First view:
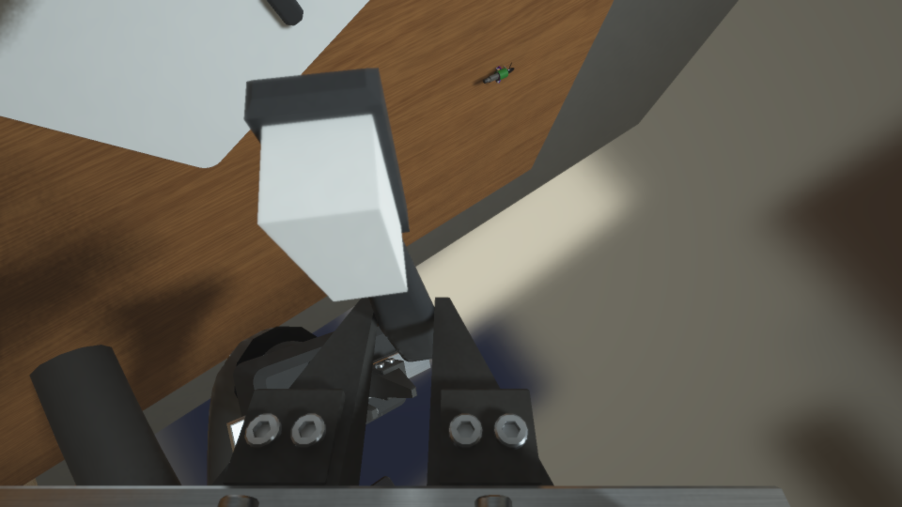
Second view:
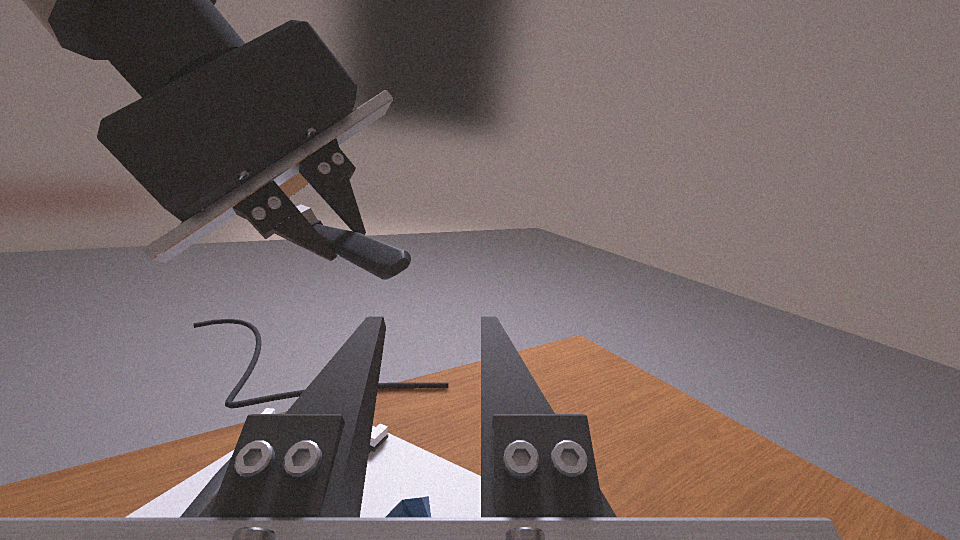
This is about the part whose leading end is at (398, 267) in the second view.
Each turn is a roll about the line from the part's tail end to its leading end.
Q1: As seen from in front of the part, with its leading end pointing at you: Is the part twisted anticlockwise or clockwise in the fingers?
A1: Clockwise
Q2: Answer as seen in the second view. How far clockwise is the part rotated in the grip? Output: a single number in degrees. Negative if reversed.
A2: 8
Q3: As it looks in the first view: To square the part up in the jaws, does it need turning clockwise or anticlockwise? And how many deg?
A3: Clockwise, 8 degrees
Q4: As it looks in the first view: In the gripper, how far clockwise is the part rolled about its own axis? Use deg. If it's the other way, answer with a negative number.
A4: -8
